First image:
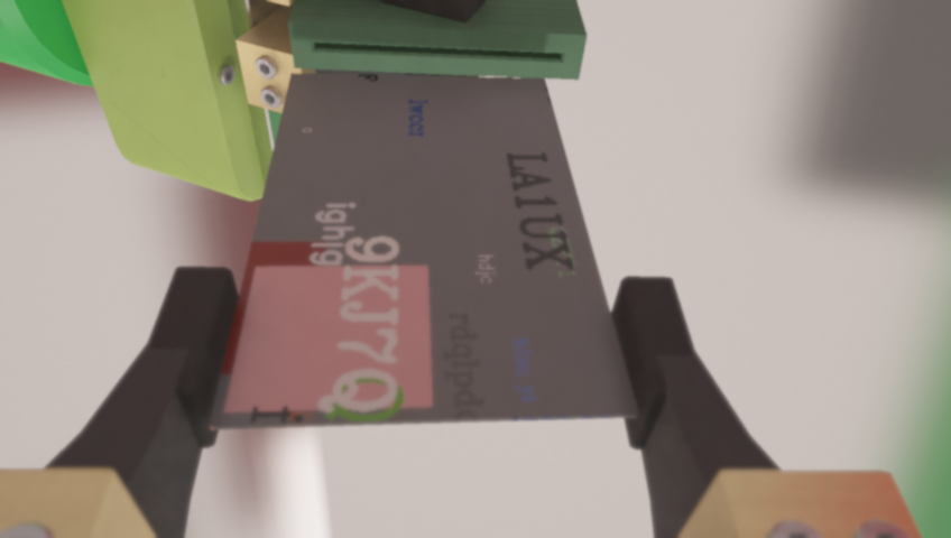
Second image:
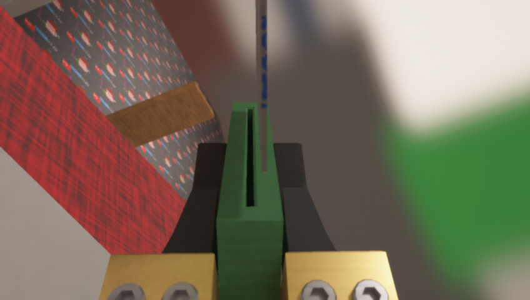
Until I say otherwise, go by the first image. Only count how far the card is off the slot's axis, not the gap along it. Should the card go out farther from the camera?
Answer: No
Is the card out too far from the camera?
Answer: Yes
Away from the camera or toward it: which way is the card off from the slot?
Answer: away
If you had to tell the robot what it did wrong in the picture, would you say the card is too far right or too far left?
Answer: I'd say it's too far left.
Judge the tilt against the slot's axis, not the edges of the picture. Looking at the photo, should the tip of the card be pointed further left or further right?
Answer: It should be pointed further right.
